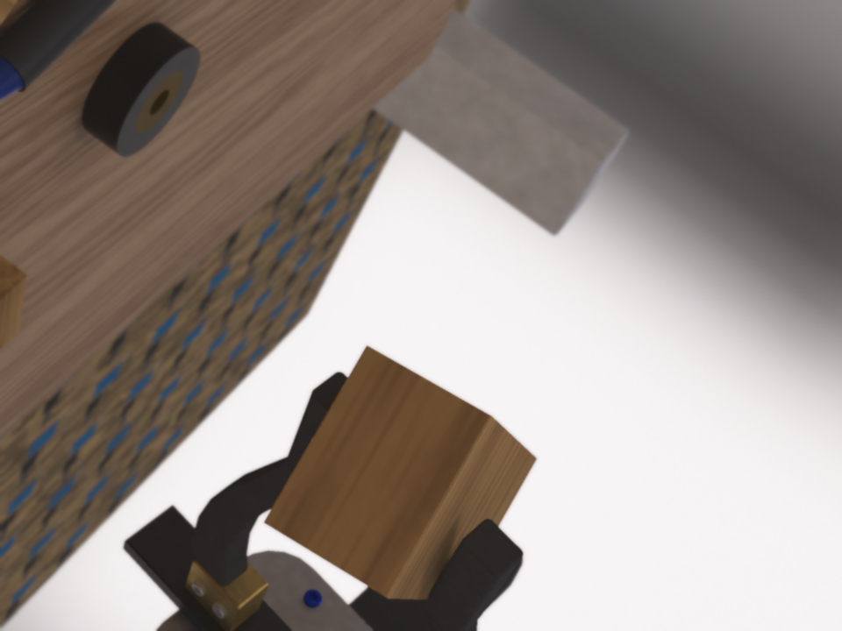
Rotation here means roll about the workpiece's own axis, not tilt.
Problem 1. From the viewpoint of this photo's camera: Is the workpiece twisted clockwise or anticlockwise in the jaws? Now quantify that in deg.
14° anticlockwise
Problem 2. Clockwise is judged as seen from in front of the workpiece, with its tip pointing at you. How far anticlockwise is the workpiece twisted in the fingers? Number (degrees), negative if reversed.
14
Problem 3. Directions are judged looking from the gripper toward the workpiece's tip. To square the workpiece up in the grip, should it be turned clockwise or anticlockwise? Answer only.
anticlockwise
